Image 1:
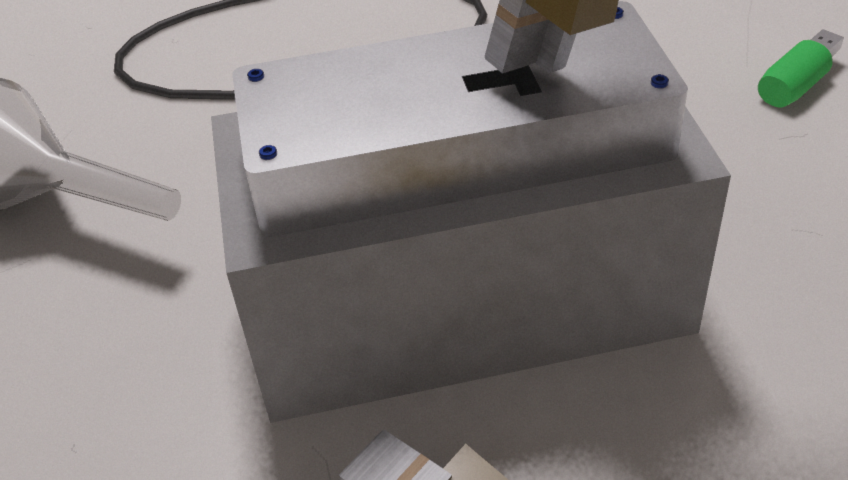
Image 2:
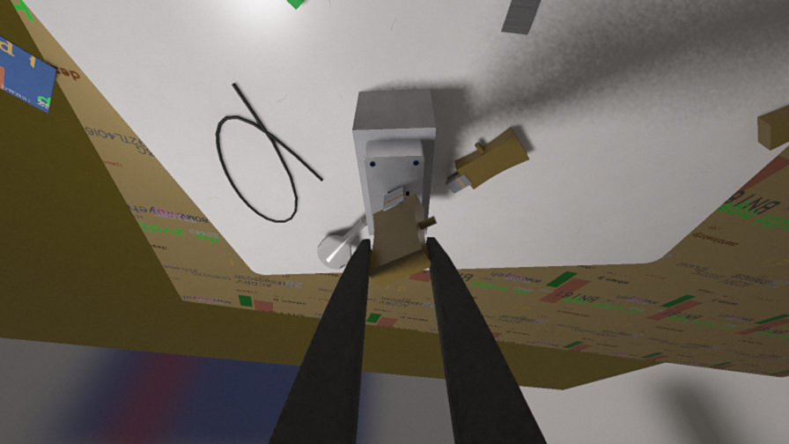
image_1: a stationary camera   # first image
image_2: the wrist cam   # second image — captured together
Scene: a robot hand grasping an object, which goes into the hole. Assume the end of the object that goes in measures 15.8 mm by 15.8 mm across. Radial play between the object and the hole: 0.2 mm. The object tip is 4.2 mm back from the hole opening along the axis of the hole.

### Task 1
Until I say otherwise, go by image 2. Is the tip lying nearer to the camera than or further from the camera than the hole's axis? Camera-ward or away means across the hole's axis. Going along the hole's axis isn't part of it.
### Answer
Nearer
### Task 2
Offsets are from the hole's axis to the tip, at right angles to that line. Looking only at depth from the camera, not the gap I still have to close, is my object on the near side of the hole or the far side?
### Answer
It's on the near side.
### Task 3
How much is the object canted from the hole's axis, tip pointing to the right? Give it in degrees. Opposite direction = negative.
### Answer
0
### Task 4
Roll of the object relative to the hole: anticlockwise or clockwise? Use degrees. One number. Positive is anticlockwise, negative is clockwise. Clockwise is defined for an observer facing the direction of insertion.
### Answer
+27
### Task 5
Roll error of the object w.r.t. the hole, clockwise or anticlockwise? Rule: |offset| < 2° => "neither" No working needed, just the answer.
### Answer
Anticlockwise
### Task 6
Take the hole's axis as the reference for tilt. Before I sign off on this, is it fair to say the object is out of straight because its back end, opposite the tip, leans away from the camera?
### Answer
No
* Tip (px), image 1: (517, 59)
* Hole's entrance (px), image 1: (498, 78)
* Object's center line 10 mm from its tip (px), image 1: (528, 21)
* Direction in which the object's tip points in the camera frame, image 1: [-0.19, 0.73, 0.66]
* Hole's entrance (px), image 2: (398, 199)
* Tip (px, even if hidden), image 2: (398, 198)
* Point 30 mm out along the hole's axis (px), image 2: (398, 229)
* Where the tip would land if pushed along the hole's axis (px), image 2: (398, 194)
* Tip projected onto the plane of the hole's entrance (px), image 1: (517, 74)
